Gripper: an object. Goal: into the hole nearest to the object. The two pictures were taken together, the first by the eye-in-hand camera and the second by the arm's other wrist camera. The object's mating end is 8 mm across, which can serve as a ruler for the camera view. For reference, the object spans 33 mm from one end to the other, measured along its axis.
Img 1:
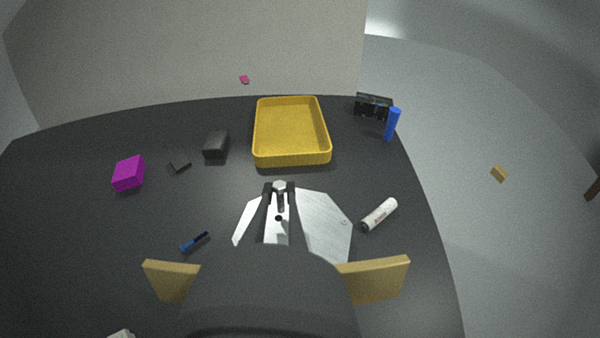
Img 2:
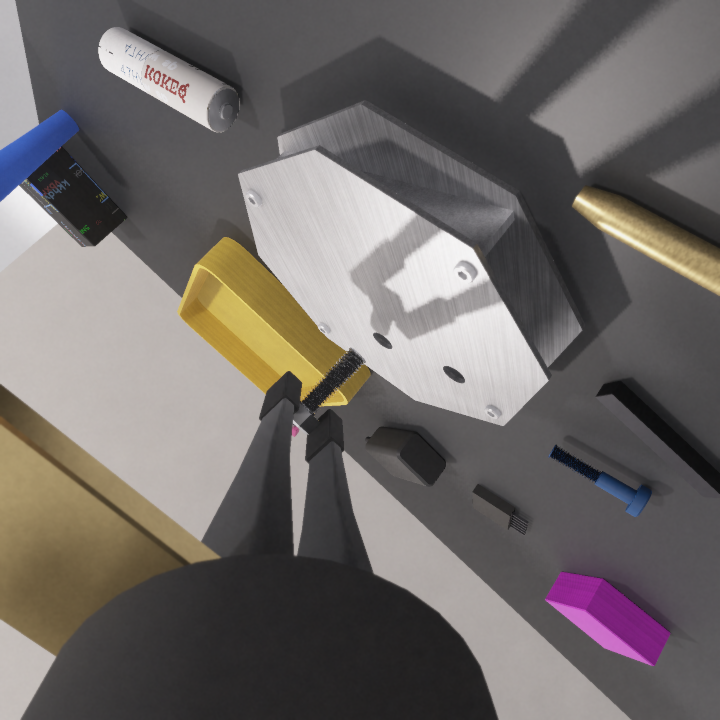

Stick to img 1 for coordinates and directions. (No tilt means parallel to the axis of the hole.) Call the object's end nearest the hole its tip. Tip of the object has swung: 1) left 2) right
1

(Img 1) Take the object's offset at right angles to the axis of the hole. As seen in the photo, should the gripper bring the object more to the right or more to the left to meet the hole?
It should bring it more to the left.

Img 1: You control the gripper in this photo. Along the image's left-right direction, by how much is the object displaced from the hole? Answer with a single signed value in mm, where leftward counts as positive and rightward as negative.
-3.3 mm

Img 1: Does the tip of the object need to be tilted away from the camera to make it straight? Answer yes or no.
yes

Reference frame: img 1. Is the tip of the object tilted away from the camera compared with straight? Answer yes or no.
no

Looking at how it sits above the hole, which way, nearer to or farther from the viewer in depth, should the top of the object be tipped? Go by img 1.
Toward the viewer

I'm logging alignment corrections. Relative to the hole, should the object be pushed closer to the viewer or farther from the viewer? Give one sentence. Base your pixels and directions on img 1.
It should be pushed closer to the viewer.
